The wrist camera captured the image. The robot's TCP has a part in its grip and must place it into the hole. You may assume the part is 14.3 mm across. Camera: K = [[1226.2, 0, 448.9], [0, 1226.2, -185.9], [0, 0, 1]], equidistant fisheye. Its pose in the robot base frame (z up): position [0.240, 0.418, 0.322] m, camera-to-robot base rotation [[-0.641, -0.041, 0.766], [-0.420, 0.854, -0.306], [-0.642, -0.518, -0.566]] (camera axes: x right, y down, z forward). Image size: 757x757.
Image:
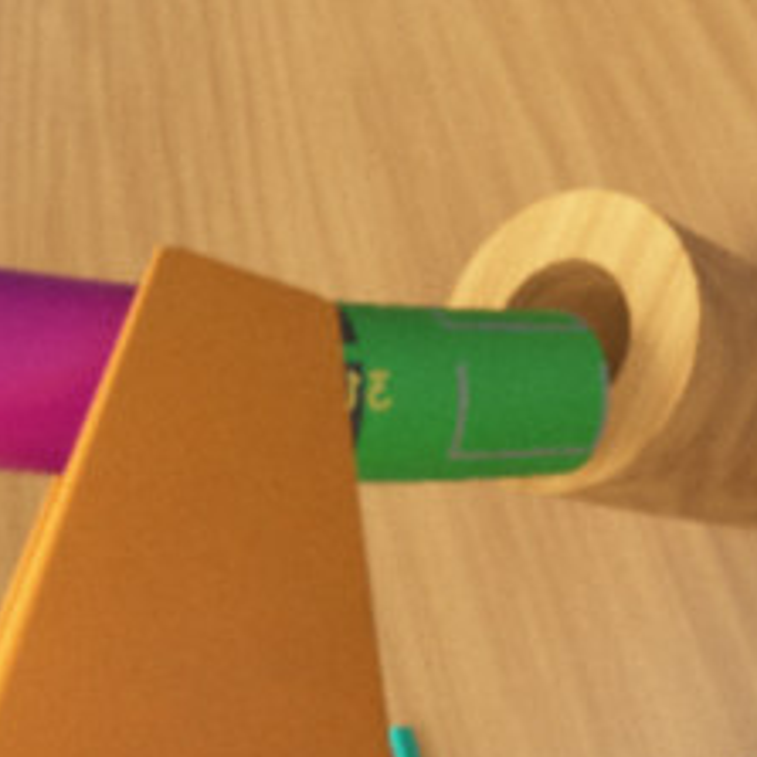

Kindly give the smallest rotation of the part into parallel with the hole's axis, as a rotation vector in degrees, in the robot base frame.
[18, -13, 0]
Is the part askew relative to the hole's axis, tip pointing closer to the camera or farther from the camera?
Closer
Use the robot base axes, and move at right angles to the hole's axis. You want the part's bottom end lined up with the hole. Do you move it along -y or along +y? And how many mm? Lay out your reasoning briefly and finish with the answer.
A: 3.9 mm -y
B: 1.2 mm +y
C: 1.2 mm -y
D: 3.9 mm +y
Move down in the image ≈ -4.4 mm, along [-0.10, 1.00, 0.00]
Move farther from the camera ≈ 5.4 mm, along [1.00, 0.10, 0.00]
y: -4.4 × 1.0 + 5.4 × 0.1 = -3.9 mm
=> A
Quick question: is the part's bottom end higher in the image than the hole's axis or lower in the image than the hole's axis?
Lower
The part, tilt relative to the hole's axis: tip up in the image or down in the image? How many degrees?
Up, 16°
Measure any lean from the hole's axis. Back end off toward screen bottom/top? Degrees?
Toward screen bottom, 16°
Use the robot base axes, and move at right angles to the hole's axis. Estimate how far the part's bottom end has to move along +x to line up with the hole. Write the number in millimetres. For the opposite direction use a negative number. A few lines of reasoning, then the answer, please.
Move down in the image ≈ -4.4 mm, along [-0.10, 1.00, 0.00]
Move farther from the camera ≈ 5.4 mm, along [1.00, 0.10, 0.00]
x: -4.4 × -0.1 + 5.4 × 1.0 = 5.8 mm
=> 5.8
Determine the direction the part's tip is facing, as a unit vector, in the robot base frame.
[-0.22, -0.30, -0.93]
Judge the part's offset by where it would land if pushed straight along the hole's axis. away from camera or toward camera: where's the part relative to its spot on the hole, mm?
toward camera, 5.4 mm
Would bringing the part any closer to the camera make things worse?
Yes
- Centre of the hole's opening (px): (559, 338)
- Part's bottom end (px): (560, 392)
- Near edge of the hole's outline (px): (625, 359)
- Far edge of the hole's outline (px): (498, 318)
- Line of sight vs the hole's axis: 39°
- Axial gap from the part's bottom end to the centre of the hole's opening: 4.0 mm
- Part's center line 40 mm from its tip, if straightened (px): (183, 256)
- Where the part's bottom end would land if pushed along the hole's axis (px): (588, 401)
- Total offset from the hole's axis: 7.0 mm
